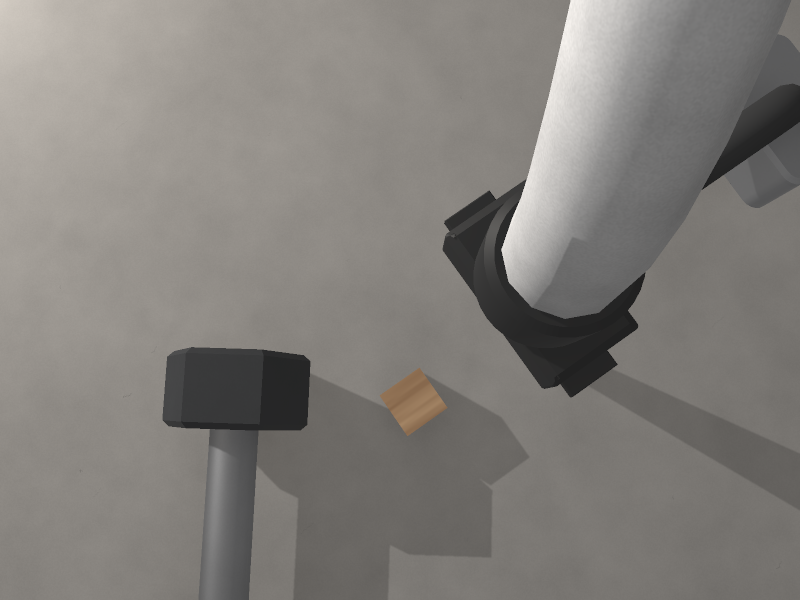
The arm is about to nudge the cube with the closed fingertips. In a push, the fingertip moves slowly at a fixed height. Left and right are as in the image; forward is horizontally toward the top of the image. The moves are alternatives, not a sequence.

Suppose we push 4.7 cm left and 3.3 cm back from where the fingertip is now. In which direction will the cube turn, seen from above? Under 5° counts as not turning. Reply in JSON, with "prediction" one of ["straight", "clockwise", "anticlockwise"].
{"prediction": "anticlockwise"}

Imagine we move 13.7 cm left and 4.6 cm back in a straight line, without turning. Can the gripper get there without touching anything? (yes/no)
no

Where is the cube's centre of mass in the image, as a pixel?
(413, 402)

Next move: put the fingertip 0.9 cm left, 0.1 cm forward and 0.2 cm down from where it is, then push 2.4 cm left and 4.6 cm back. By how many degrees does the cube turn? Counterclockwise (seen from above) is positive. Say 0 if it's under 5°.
-14

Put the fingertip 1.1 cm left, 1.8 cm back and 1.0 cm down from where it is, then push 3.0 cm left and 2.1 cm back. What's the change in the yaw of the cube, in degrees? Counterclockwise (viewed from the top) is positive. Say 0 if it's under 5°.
0

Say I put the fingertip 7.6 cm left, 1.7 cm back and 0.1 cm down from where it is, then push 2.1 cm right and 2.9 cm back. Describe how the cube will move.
It slides, and turns counterclockwise by about 35° (seen from above).
